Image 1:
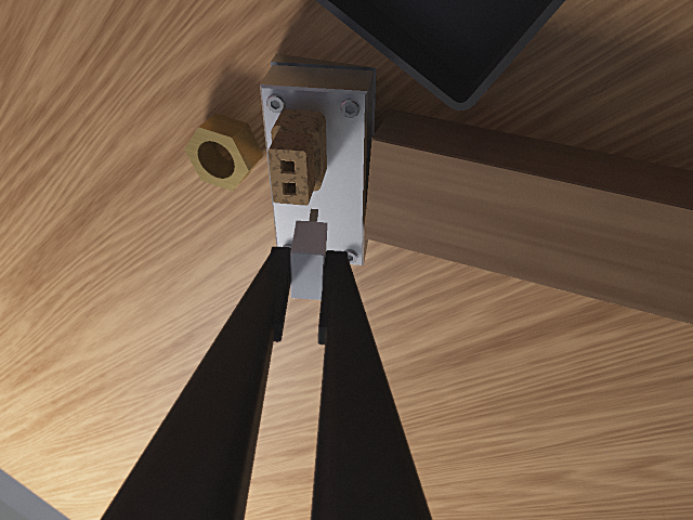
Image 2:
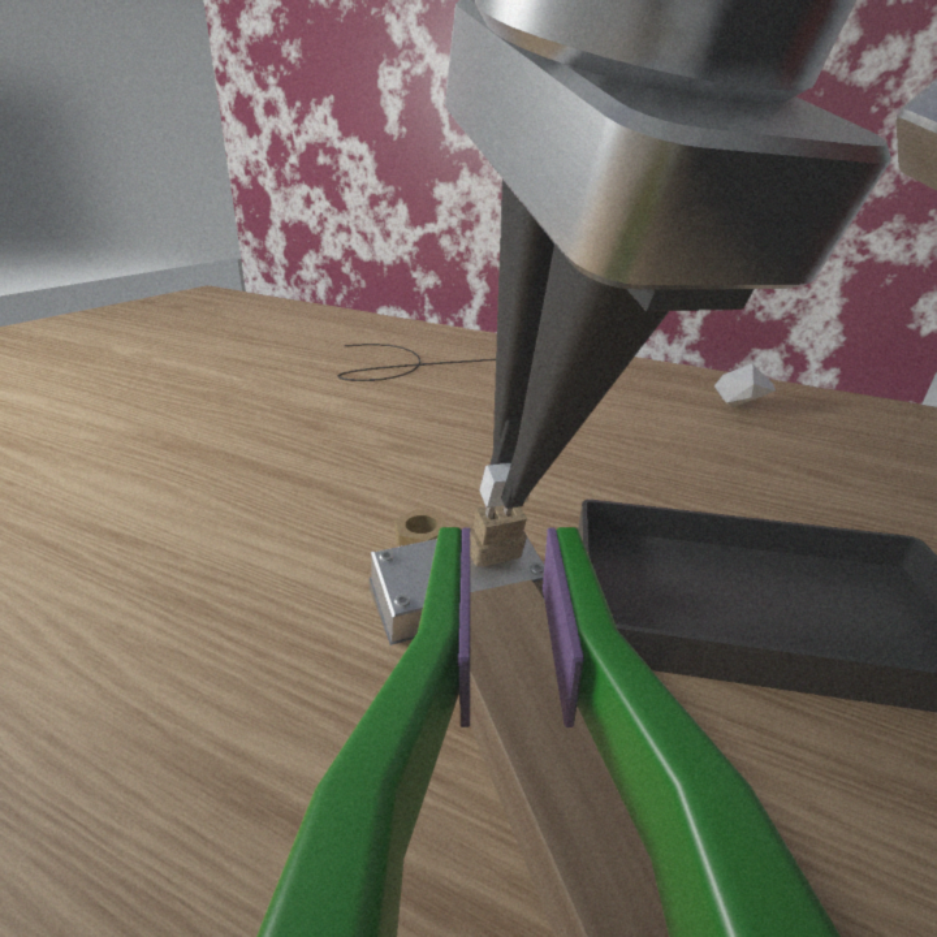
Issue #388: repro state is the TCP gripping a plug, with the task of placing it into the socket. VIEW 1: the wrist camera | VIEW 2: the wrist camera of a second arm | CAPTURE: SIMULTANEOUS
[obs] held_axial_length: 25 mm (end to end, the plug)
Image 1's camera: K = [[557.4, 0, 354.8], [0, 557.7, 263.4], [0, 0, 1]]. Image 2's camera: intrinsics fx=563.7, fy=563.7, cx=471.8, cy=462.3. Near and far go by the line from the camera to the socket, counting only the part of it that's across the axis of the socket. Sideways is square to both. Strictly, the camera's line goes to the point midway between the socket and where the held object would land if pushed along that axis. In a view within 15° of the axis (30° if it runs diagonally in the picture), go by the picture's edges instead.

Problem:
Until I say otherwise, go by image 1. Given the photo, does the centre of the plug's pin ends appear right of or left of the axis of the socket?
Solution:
Right

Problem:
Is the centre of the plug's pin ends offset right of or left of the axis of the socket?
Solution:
Right

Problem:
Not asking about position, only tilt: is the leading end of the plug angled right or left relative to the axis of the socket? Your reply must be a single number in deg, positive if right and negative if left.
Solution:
-6

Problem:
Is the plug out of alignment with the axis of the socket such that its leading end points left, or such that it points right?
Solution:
Left

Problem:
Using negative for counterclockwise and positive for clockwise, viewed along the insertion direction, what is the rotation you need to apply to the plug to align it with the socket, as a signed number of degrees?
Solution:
-4°

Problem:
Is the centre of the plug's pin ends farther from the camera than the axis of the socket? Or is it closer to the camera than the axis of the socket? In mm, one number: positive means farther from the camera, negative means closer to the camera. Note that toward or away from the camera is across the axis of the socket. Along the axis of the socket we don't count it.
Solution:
4.2
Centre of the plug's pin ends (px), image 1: [314, 222]
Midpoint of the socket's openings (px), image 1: [288, 178]
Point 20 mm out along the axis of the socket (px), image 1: [273, 214]
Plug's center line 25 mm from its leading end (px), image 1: [307, 276]
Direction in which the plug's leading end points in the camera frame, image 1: [0.02, -0.64, 0.76]
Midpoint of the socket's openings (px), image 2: [501, 513]
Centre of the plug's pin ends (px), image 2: [498, 513]
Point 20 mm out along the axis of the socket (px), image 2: [509, 479]
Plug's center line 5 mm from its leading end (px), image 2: [500, 505]
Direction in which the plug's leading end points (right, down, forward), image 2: [-0.16, 0.69, 0.71]
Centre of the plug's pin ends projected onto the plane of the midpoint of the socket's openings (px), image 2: [493, 533]
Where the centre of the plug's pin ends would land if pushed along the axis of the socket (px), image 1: [320, 201]

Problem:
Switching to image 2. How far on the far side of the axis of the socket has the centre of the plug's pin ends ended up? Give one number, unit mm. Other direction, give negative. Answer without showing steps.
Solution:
-12.8

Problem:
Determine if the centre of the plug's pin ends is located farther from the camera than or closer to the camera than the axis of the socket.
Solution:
Closer
